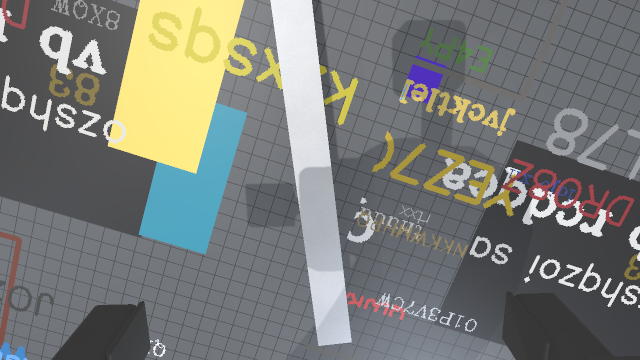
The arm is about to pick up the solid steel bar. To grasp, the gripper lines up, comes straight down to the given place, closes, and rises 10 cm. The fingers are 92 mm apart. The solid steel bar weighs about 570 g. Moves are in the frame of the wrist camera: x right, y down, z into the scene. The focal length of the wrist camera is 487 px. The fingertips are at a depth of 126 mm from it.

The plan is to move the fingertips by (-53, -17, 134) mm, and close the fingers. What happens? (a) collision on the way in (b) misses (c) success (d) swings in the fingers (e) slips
a

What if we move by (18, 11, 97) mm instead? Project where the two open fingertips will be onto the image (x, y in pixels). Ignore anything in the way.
(262, 286) and (463, 281)

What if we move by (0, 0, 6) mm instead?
(155, 318) and (495, 309)

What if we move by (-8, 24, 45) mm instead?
(169, 353) and (431, 346)

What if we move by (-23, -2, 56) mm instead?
(139, 275) and (385, 268)

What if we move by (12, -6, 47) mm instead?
(229, 268) and (488, 261)

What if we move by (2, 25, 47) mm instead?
(201, 356) and (459, 349)
